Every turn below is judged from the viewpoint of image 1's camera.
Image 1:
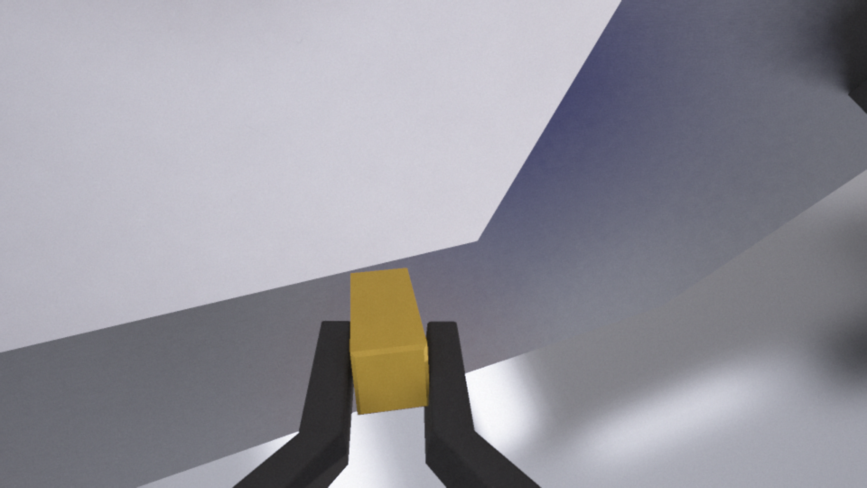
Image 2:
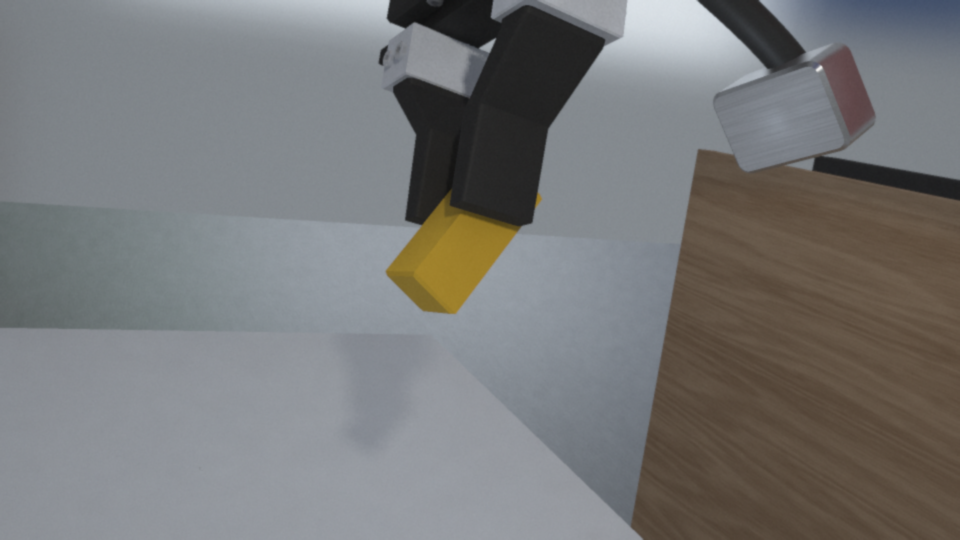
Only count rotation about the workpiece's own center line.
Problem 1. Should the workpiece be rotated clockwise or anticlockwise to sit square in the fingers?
Clockwise
